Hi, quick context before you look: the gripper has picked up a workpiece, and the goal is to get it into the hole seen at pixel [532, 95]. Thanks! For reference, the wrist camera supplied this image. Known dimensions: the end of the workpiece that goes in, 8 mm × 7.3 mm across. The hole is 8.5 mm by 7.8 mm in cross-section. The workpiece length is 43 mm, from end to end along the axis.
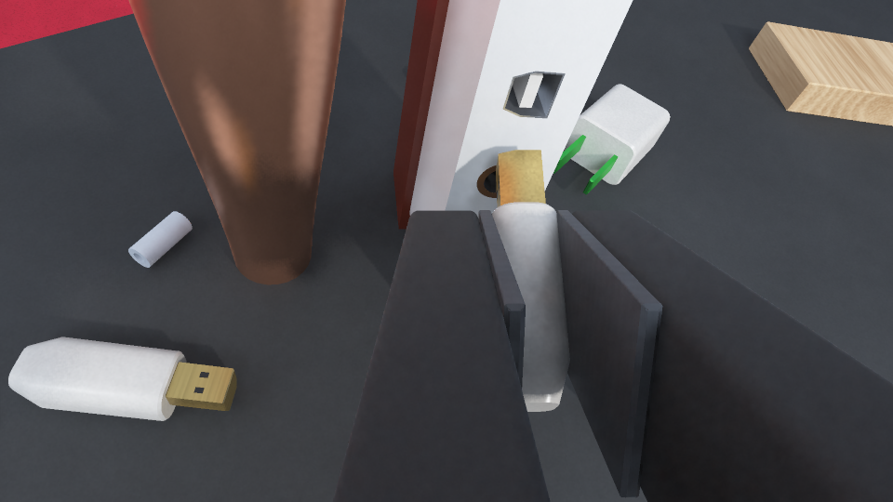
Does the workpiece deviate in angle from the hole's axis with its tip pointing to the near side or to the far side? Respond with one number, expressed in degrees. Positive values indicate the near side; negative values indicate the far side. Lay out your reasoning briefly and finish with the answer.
If it were straight, the workpiece would be seen about 47° from end-on
It's seen about 57° from end-on
Its rear end leans 57 - 47 = 10° to the far side, so its tip points to the near side
Answer: 10
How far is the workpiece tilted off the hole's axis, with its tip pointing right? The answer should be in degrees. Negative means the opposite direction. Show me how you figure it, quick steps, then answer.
Tip at x=517, y=161
30 mm back along its center line: x=527, y=323
If it were straight, that would be at x=557, y=305
The difference has a component of 36.3 px left
At about 6.62 px/mm, that's 36.3 / 6.62 = 5.5 mm
Its rear end leans asin(5.5 / 30) = 11° that way, so its tip points right
Answer: 11
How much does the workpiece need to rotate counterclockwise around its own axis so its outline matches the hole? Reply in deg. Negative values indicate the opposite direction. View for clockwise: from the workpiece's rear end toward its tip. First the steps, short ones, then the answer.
Across its tip, its midline runs from x=496, y=161 to x=537, y=161
Matched to the hole, that would run from x=497, y=159 to x=536, y=163
So it's rolled about 11° counterclockwise
Answer: -11
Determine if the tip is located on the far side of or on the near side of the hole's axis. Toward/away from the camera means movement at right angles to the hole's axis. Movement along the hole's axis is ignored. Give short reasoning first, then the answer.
Tip at x=517, y=161, hole at x=532, y=95
Gap along the axis ≈ 3.0 mm
Pushed straight in, it lands at x=513, y=150
Its miss has a component of 46.2 px to the far side
Scale that way ≈ 4.26 px/mm
Offset = 46.2 / 4.26 = 10.8 mm
Answer: far side
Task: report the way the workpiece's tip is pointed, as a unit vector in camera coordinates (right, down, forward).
[0.00, -0.91, 0.40]
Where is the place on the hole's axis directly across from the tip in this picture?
x=535, y=106
